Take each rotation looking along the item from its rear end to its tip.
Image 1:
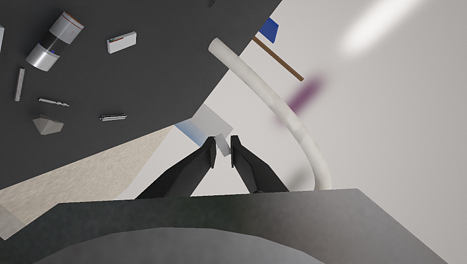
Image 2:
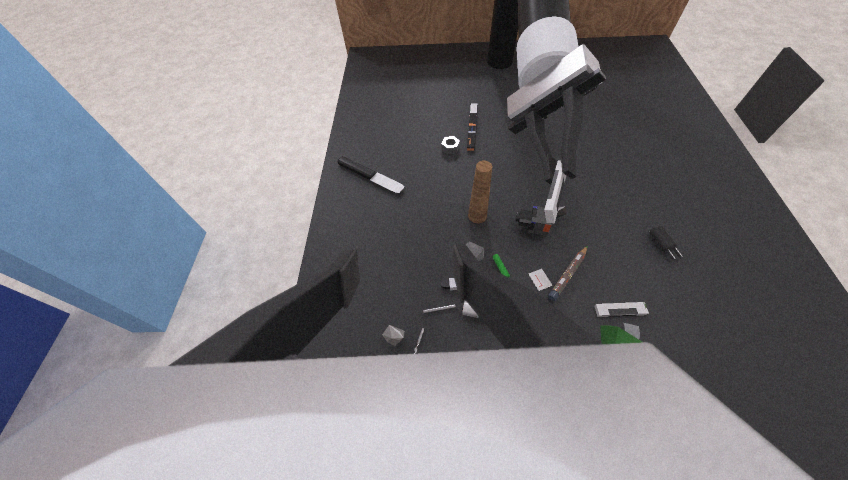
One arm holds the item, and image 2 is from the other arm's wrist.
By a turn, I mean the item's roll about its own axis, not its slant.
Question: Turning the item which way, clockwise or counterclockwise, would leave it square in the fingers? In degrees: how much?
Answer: clockwise, 26.2°

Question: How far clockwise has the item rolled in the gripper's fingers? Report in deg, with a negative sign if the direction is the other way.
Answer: -26.2
